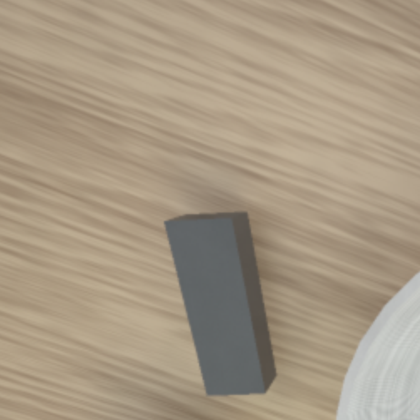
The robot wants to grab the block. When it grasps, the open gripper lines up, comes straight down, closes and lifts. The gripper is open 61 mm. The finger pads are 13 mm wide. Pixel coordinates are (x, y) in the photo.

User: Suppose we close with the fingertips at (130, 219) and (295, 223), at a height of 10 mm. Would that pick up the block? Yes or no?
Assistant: Yes
